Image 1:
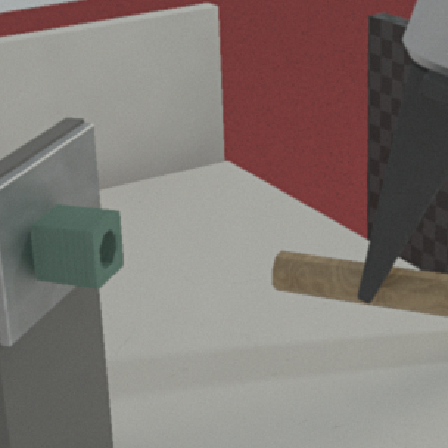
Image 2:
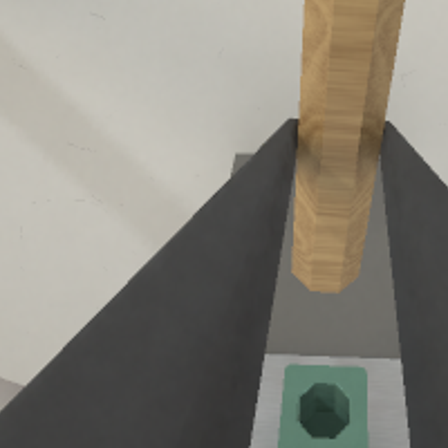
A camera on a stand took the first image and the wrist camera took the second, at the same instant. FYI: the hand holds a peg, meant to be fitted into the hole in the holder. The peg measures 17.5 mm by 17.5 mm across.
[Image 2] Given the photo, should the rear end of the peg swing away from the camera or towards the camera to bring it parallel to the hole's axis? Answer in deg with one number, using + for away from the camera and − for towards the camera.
0

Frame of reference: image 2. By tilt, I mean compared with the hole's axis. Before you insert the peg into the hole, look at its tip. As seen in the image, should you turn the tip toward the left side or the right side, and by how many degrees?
The right side, 3 degrees

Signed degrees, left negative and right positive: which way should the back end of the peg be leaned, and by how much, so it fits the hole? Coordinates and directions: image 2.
-3°
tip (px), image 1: (278, 270)
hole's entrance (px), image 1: (108, 249)
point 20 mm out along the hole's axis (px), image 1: (145, 254)
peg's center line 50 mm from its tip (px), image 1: (381, 285)
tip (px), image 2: (325, 261)
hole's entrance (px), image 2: (324, 409)
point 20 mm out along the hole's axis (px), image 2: (324, 383)
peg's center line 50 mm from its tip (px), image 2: (340, 124)
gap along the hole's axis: 89 mm
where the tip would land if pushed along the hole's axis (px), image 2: (324, 409)
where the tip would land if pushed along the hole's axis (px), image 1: (108, 249)
